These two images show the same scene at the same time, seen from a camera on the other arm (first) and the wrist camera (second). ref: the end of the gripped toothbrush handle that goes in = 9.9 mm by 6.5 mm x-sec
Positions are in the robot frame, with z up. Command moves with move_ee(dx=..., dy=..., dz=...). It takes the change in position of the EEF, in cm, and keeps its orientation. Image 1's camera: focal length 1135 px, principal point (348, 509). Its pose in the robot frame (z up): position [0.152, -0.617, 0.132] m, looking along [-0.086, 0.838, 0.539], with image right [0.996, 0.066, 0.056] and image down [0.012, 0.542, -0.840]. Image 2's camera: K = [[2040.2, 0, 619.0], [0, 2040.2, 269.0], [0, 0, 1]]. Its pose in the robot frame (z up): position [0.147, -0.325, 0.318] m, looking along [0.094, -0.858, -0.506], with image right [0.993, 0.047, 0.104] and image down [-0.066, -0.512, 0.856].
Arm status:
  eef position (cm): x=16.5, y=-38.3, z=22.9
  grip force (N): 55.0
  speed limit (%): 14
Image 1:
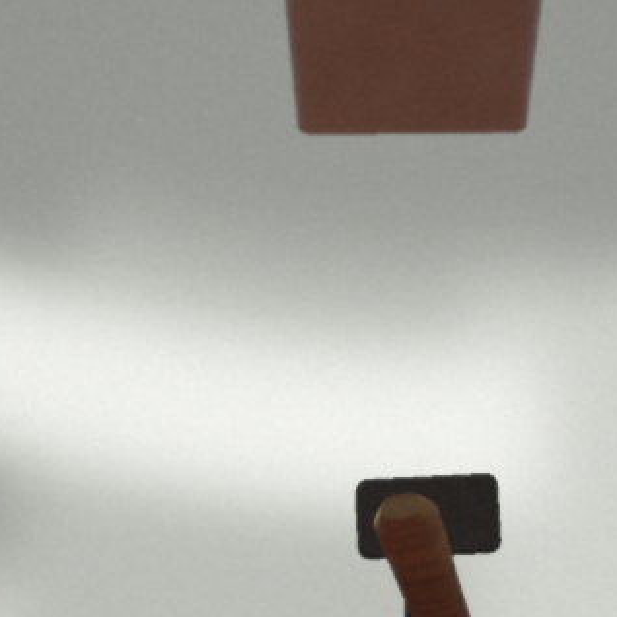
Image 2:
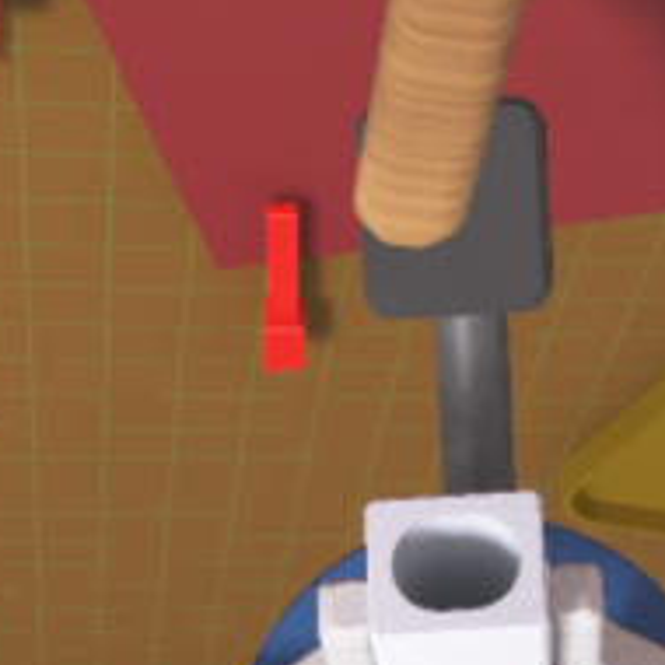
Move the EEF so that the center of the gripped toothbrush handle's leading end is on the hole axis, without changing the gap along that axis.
move_ee(dx=0.1, dy=0.0, dz=0.5)

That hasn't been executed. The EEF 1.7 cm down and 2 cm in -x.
move_ee(dx=-2.0, dy=0.0, dz=-1.7)
